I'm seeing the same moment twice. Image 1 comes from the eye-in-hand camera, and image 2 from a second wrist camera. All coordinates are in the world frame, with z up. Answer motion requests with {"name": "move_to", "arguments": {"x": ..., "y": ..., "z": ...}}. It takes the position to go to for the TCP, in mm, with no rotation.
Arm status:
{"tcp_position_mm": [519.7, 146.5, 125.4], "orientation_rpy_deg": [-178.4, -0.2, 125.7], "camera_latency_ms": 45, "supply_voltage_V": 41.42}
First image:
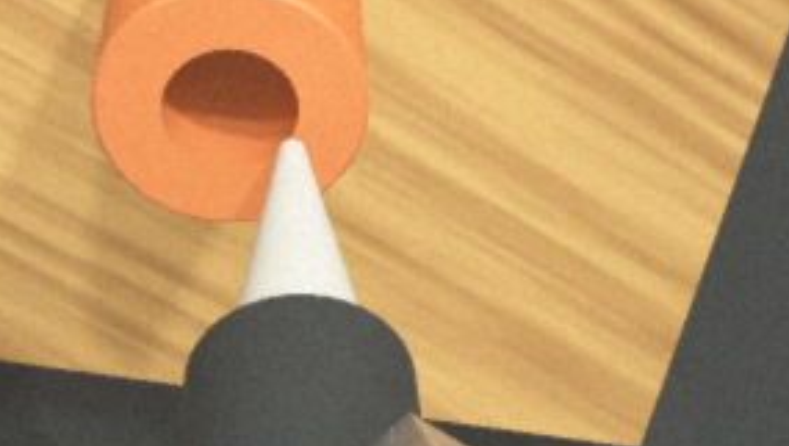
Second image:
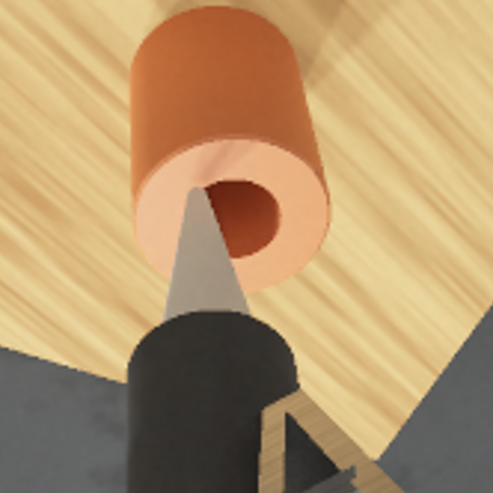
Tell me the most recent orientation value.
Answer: [-178.4, -0.2, 125.7]

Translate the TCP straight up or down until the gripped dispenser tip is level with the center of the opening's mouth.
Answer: {"name": "move_to", "arguments": {"x": 519.7, "y": 146.5, "z": 124.4}}

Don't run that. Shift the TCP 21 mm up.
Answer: {"name": "move_to", "arguments": {"x": 519.7, "y": 146.5, "z": 146.4}}
